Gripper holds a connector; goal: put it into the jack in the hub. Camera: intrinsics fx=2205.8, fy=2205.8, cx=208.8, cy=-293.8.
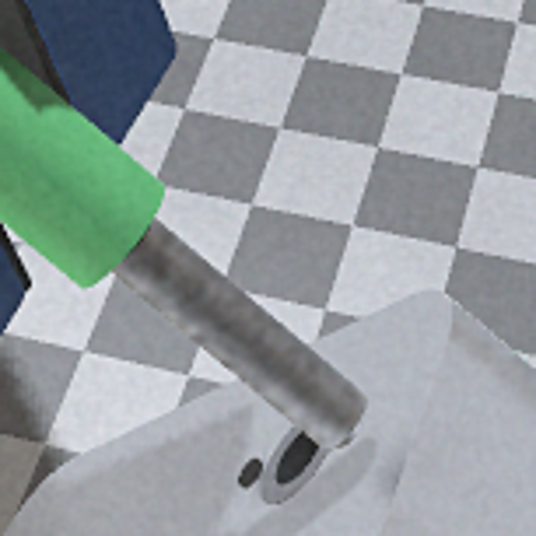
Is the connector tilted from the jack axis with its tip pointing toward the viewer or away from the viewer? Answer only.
Toward
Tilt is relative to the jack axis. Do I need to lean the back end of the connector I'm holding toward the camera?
Yes.
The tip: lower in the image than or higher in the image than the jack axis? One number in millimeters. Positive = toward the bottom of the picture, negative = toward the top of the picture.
-3.2
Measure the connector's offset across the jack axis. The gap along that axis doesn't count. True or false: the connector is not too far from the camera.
True
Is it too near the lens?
Yes
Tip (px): (351, 427)
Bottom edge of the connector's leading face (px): (337, 447)
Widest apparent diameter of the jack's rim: 71 px
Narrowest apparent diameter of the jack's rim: 28 px
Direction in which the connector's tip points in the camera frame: [0.75, 0.66, 0.12]
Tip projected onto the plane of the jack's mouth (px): (376, 447)
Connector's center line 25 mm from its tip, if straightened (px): (31, 164)
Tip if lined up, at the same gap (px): (275, 435)
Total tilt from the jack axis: 2°
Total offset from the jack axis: 9.1 mm
